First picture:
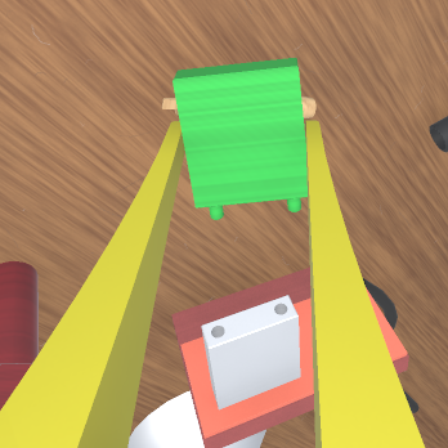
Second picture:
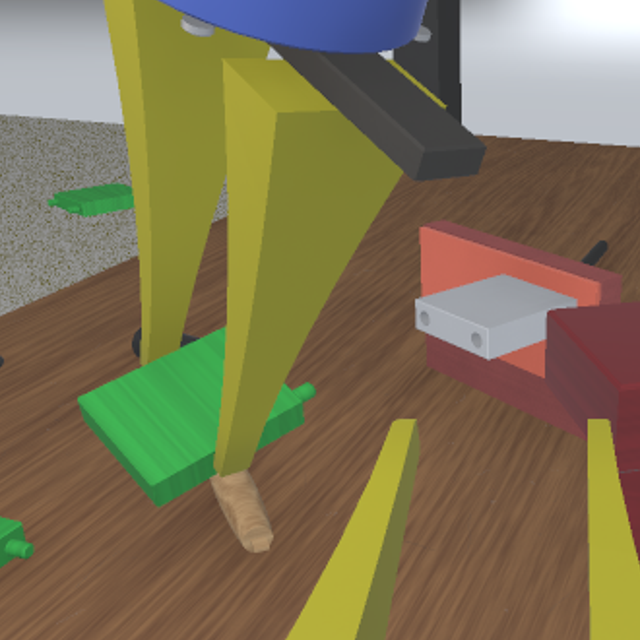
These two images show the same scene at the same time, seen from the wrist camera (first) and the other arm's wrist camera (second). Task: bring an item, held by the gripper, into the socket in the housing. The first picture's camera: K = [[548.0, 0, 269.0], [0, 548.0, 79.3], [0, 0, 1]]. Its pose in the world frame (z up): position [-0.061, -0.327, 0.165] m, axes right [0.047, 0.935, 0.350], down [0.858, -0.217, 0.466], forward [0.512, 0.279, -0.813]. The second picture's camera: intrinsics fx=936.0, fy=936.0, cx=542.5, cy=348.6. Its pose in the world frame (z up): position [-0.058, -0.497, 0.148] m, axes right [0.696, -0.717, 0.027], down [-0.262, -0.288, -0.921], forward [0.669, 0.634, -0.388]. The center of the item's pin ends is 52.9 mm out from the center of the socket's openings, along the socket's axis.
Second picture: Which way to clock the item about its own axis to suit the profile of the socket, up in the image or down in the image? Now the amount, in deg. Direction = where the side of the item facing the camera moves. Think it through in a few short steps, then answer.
Across its tip, its midline runs from (255,333) to (317,392)
Matched to the socket, that would run from (258,347) to (314,379)
So it's rolled about 19° down in the image
So: up, 19°
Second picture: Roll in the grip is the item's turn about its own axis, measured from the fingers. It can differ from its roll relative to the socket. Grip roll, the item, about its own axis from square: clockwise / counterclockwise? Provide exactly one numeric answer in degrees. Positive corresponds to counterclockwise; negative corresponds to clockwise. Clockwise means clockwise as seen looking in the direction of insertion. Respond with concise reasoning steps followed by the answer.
Across its tip, its midline runs from (255,333) to (317,392)
Square in the fingers, that would run from (254,332) to (317,394)
So it's rolled about 2° counterclockwise
So: 2
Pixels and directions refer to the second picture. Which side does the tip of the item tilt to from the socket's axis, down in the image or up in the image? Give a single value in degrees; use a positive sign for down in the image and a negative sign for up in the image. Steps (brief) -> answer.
Tip at (285,362)
30 mm back along its center line: (181,417)
If it were straight, that would be at (176,396)
The difference has a component of 21.9 px down in the image
At about 4.12 px/mm, that's 21.9 / 4.12 = 5.3 mm
Its back end leans asin(5.3 / 30) = 10° that way, so its tip points up in the image
So: -10
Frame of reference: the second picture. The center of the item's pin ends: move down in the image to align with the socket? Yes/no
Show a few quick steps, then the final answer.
Tip at (285,362), socket at (450,329)
Gap along the axis ≈ 52.9 mm
Pushed straight in, it lands at (440,315)
Its miss has a component of 16.4 px up in the image
Scale that way ≈ 3.34 px/mm
Offset = 16.4 / 3.34 = 4.9 mm
So: yes
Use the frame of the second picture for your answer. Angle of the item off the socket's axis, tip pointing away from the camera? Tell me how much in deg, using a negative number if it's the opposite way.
-6
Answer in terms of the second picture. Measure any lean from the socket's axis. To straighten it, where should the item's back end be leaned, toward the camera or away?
It should be leaned toward the camera.
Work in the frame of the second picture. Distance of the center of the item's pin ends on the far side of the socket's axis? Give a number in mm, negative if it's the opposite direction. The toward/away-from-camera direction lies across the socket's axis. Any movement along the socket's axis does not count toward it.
2.6
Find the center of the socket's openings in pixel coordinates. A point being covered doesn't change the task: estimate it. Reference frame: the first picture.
(250,320)
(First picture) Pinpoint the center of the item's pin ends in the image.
(256,213)
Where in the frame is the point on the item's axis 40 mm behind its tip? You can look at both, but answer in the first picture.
(239,90)
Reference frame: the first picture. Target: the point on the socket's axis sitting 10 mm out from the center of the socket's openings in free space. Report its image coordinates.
(248,301)
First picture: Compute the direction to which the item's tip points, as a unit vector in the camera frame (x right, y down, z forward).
[0.11, 0.94, 0.33]
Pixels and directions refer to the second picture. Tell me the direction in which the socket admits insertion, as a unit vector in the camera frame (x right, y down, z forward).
[0.70, -0.26, 0.67]
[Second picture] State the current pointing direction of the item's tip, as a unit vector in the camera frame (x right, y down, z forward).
[0.69, -0.44, 0.57]
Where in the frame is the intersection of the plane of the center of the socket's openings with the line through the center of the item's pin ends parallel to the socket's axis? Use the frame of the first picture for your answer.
(265,323)
